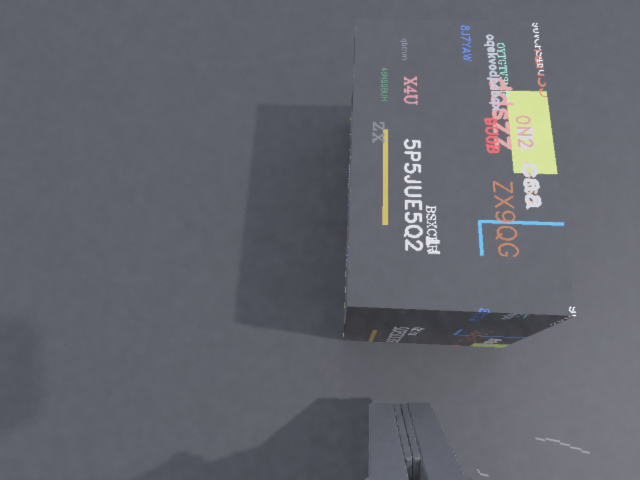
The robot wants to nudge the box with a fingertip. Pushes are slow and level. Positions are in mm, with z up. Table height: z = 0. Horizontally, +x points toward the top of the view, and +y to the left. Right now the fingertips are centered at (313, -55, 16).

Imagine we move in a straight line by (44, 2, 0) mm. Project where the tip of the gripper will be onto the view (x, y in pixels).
(382, 247)

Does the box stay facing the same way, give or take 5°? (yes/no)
no

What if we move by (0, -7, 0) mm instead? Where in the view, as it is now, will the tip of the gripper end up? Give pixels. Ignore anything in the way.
(427, 421)

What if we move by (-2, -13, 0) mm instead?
(457, 430)
